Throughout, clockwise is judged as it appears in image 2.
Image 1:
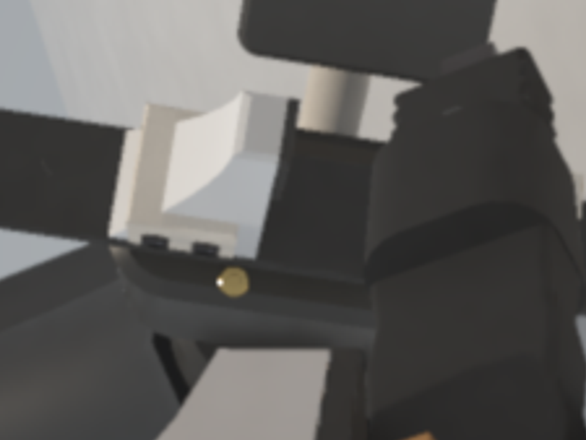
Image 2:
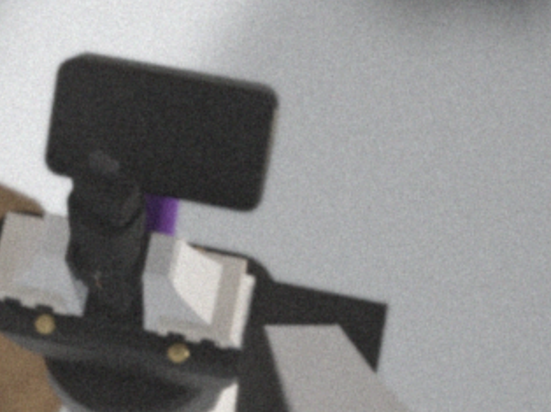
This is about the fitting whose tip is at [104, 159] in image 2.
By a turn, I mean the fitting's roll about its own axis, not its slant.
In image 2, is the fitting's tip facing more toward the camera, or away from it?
Toward
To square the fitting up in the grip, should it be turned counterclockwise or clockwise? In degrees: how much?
Counterclockwise, 24 degrees
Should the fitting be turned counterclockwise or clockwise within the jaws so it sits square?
Counterclockwise
